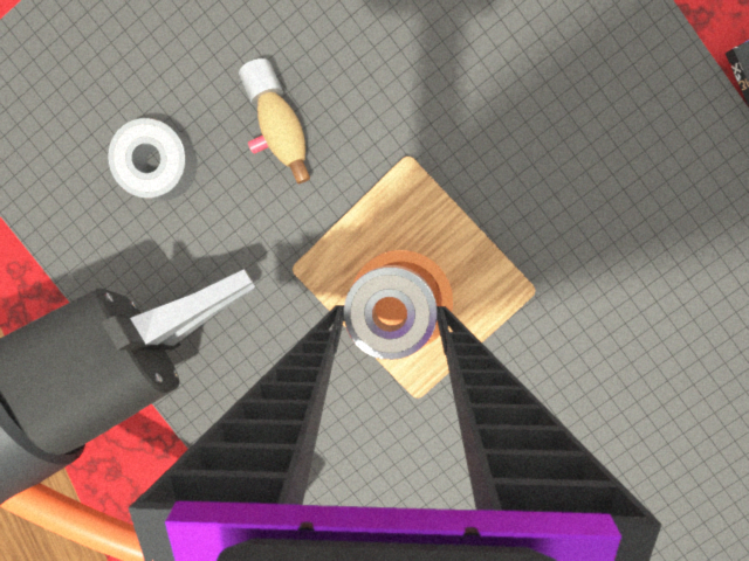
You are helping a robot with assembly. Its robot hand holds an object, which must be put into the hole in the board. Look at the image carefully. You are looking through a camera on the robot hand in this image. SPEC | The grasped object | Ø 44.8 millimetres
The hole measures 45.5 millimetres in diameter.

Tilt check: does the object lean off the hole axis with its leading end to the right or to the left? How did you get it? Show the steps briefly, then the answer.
Leading end at (391, 308)
10 mm back along its center line: (390, 312)
If it were straight, that would be at (391, 311)
The difference has a component of 1.4 px to the left
At about 2.05 px/mm, that's 1.4 / 2.05 = 0.7 mm
Its rear end leans asin(0.7 / 10) = 4° that way, so its leading end points to the right
Answer: Right
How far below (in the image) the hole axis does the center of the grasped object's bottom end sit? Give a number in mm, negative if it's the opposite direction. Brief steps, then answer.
Leading end at (391, 308), hole at (401, 302)
Gap along the axis ≈ 18.7 mm
Pushed straight in, it lands at (391, 303)
Its miss has a component of 1.4 px toward the bottom of the picture
Scale that way ≈ 1.78 px/mm
Offset = 1.4 / 1.78 = 0.8 mm
Answer: 0.8
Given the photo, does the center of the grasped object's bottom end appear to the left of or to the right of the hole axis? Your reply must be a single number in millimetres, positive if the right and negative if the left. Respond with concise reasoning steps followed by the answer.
Leading end at (391, 308), hole at (401, 302)
Gap along the axis ≈ 18.7 mm
Pushed straight in, it lands at (391, 303)
Its miss has a component of 9.2 px to the left
Scale that way ≈ 1.8 px/mm
Offset = 9.2 / 1.8 = 5.1 mm
Answer: -5.1
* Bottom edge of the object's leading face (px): (391, 351)
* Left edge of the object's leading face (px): (348, 307)
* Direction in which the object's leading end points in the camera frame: [0.11, -0.10, 0.99]
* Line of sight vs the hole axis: 8°
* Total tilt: 4°
